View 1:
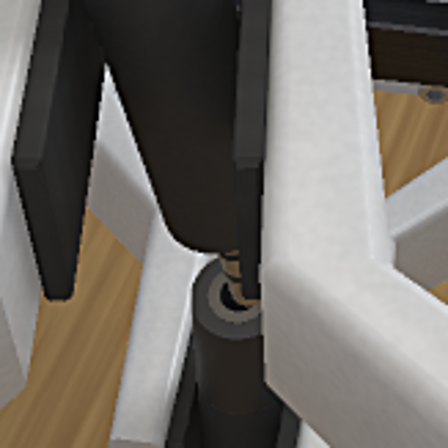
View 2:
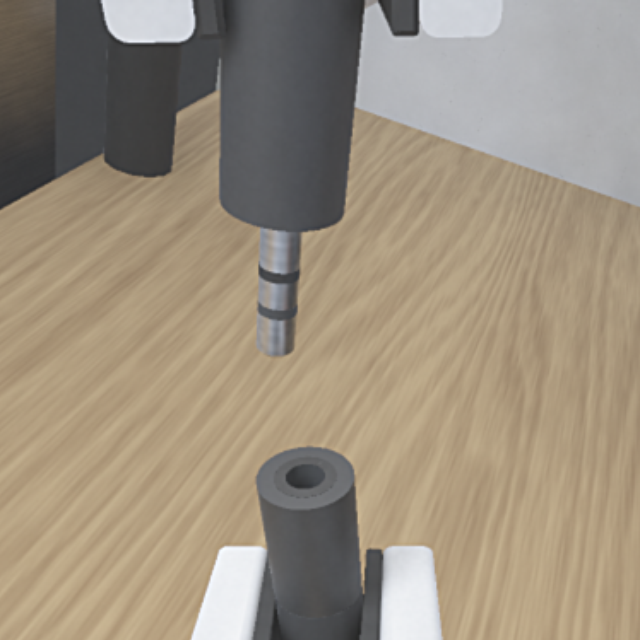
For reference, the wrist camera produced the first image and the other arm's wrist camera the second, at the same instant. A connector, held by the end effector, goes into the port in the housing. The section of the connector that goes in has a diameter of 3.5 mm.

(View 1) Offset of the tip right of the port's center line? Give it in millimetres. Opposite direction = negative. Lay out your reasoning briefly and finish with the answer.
Tip at (251, 291), port at (239, 294)
Gap along the axis ≈ 10.5 mm
Pushed straight in, it lands at (253, 350)
Its miss has a component of 12.2 px right
Scale that way ≈ 10.55 px/mm
Offset = 12.2 / 10.55 = 1.2 mm
=> 1.2
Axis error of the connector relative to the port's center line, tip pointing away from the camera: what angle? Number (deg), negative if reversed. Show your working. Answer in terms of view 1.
If it were straight, the connector would be seen about 31° from end-on
It's seen about 33° from end-on
Its tail end leans 33 - 31 = 2° farther from the camera, so its tip points closer to the camera
=> -2
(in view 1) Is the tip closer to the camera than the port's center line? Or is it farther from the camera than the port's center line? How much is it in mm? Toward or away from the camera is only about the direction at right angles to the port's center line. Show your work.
View 1: tip at (251, 291), port at (239, 294)
View 2: tip at (275, 350), port at (305, 476)
Let g be the gap along the axis, d the offset away from view 1's camera, and s the offset to the right in view 1
s ≈ 1.2 mm
In view 1 it looks 0.2 mm out along the axis: 0.51 g + 0.86 d - 0.01 s = 0.2
In view 2 it looks 11.8 mm out along the axis: 0.77 g - 0.64 d - 0.03 s = 11.8
Solving: g = 10.4 mm, d = -5.9 mm
=> 5.9 mm closer
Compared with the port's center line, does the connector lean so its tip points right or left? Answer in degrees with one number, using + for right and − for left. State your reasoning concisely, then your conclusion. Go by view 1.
Tip at (251, 291)
30 mm back along its center line: (185, 78)
If it were straight, that would be at (246, 78)
The difference has a component of 61.2 px left
At about 13.38 px/mm, that's 61.2 / 13.38 = 4.6 mm
Its tail end leans asin(4.6 / 30) = 9° that way, so its tip points right
=> 9
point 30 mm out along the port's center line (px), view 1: (232, 101)
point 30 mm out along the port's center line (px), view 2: (268, 161)
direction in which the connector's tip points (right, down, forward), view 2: [-0.16, 0.74, 0.65]
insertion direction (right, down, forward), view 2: [-0.01, 0.74, 0.67]
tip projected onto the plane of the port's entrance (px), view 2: (287, 440)
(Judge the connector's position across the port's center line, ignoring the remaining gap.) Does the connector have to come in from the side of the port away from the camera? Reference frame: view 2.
Yes
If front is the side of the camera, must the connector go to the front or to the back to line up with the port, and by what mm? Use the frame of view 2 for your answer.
To the front, 5.9 mm.
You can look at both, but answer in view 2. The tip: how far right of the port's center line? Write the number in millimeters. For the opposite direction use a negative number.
-1.3
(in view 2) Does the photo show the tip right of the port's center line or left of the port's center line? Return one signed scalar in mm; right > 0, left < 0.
-1.3
